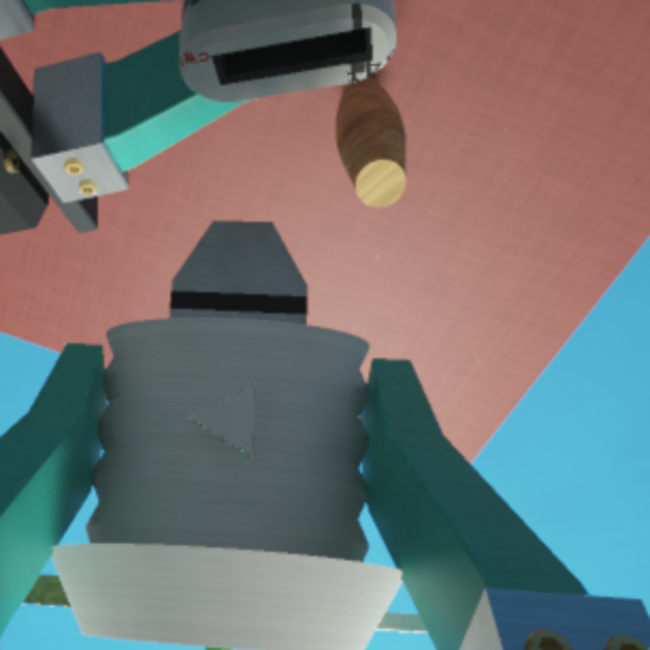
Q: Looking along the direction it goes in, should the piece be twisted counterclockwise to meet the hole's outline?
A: Yes.
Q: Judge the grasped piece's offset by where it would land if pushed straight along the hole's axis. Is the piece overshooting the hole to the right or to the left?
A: left
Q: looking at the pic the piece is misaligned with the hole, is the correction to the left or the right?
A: to the right
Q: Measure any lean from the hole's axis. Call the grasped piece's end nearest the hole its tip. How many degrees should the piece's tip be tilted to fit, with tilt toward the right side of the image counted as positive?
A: -2.0°
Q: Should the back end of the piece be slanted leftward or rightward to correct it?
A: It should be slanted rightward.
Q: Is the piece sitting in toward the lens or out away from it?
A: out
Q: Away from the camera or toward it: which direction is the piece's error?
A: Away from the camera.
